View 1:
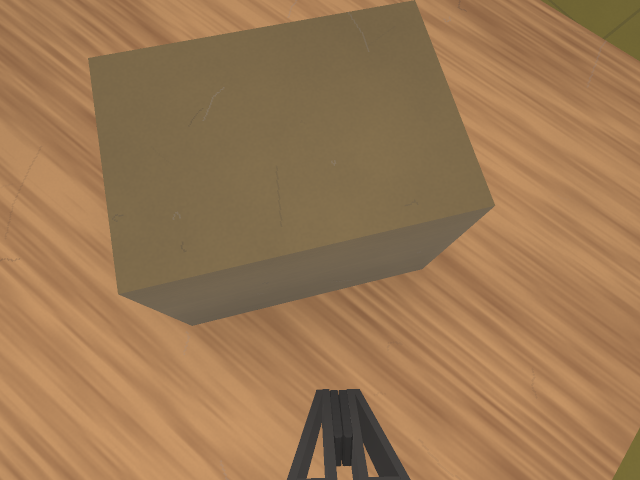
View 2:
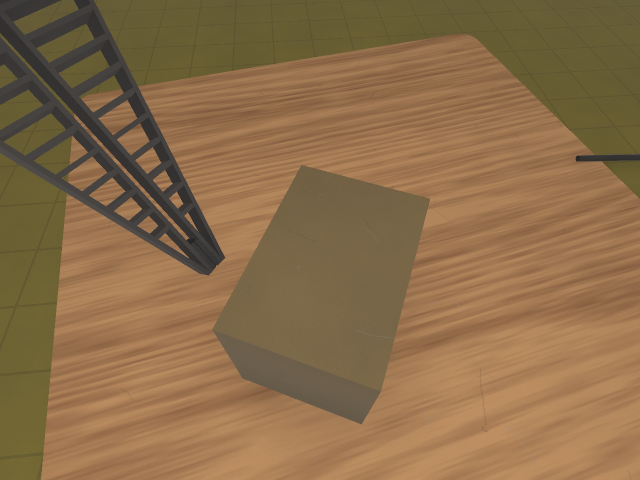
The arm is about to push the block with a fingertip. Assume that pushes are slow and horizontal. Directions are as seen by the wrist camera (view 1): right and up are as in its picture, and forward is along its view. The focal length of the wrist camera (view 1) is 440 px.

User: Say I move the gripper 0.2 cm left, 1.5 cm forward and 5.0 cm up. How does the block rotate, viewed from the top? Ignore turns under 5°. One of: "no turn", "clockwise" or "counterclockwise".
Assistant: counterclockwise

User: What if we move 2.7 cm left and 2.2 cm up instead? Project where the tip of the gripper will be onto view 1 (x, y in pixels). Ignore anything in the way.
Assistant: [243, 325]

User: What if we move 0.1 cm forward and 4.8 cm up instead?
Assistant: [336, 233]
